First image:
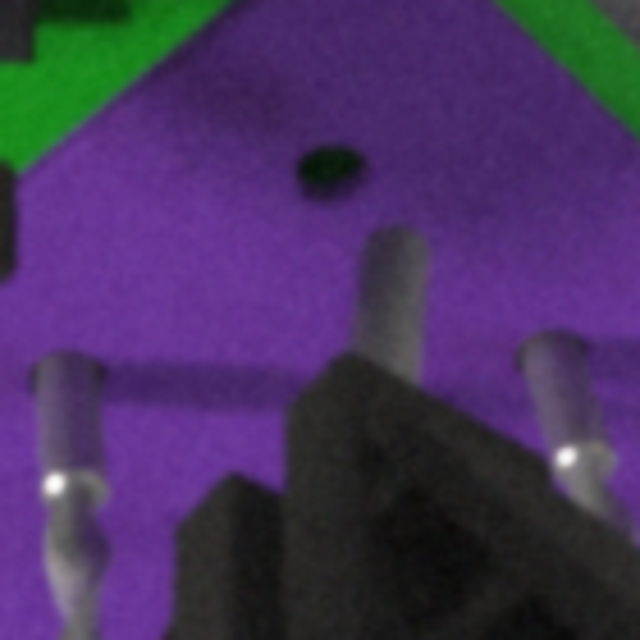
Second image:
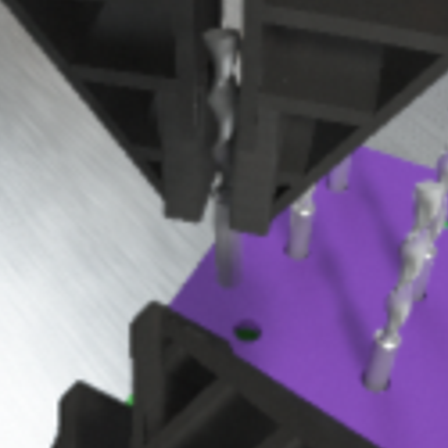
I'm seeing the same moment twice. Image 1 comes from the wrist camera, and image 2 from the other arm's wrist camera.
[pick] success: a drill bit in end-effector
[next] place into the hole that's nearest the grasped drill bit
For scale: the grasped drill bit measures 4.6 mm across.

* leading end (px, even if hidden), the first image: (396, 252)
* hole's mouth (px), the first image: (331, 176)
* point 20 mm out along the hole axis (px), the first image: (376, 376)
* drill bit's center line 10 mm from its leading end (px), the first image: (386, 336)
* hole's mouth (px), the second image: (247, 330)
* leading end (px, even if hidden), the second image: (229, 279)
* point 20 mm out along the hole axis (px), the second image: (256, 252)
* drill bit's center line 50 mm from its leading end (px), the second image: (223, 86)
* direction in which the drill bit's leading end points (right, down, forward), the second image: [0.09, 0.50, 0.86]
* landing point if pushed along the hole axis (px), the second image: (225, 326)
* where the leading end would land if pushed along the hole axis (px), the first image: (366, 133)
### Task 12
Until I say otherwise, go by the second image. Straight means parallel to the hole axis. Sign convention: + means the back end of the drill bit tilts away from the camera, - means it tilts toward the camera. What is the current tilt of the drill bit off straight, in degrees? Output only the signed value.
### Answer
-16
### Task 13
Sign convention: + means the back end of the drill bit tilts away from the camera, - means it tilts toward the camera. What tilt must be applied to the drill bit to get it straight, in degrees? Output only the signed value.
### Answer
+16
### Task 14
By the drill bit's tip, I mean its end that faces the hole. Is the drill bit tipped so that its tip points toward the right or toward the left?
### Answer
Its tip points toward the right.
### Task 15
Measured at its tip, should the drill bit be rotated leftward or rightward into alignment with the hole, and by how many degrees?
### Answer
Leftward, 3°
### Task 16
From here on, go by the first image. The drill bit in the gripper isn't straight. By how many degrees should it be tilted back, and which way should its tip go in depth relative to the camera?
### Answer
13°, tip toward the camera
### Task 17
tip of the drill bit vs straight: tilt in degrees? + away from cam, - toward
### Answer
+13°
